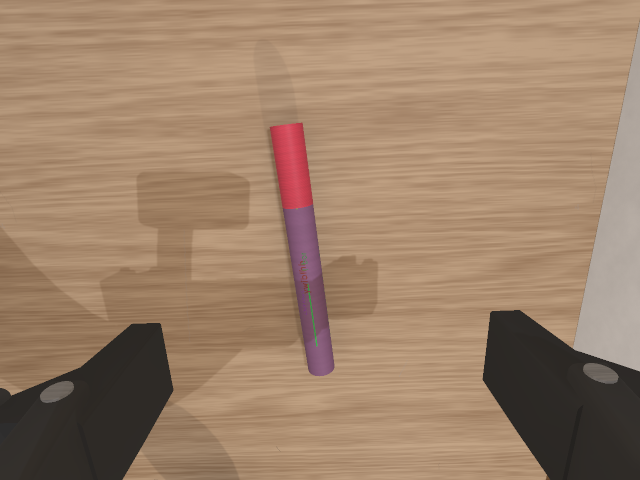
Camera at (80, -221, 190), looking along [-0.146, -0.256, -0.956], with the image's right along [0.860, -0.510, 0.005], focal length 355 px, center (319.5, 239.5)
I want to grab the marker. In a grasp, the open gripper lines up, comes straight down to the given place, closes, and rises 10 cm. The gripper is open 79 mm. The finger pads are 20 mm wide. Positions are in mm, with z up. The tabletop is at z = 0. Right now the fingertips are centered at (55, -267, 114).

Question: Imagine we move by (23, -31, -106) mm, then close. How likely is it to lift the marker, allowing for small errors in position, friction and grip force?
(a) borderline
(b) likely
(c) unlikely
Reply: c
